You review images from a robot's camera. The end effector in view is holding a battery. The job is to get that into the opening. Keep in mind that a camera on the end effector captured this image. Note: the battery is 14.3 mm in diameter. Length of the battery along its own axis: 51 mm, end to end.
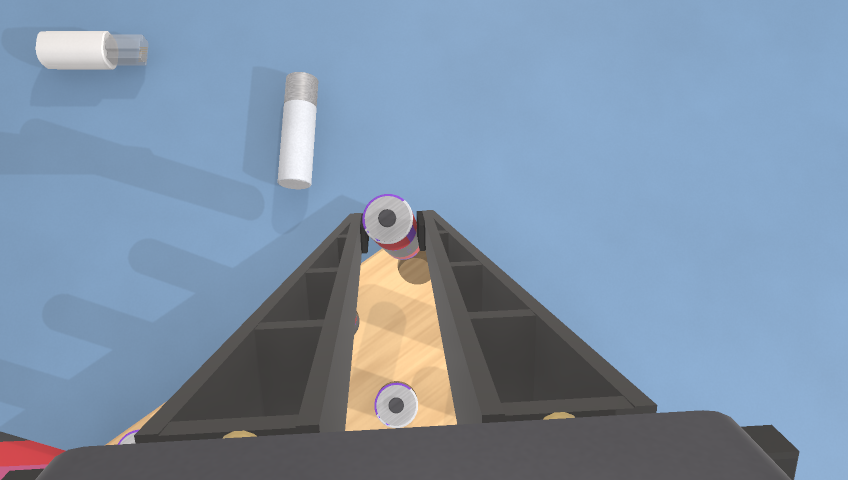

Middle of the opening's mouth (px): [417, 264]
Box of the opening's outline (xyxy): [397, 245, 437, 284]
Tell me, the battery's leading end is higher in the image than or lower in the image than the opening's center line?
Higher
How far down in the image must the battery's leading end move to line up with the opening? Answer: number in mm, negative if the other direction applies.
5.9
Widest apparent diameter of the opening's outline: 40 px
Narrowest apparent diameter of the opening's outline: 39 px
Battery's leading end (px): [402, 240]
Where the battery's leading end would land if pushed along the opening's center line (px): [402, 250]
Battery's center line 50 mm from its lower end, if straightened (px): [404, 199]
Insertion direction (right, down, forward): [-0.04, 0.23, 0.97]
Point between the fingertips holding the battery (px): [392, 224]
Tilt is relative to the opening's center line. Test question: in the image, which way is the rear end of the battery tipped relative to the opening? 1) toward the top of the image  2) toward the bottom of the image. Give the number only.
2
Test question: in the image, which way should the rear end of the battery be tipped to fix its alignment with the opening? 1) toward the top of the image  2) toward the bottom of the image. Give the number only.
1
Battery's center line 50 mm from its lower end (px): [387, 218]
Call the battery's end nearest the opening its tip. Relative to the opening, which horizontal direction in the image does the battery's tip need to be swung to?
Left
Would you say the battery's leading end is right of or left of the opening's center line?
Left
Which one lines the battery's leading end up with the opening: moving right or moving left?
Right
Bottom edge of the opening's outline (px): [417, 284]
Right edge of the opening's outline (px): [437, 265]
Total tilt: 8°
